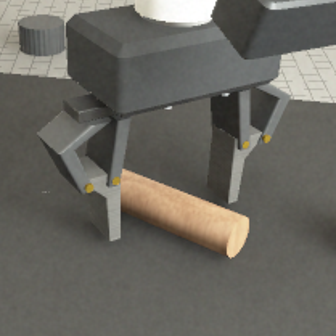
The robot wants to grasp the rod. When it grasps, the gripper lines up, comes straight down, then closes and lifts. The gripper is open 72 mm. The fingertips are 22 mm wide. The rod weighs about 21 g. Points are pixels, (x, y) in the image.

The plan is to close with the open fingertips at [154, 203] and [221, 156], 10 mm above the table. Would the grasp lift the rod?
No.
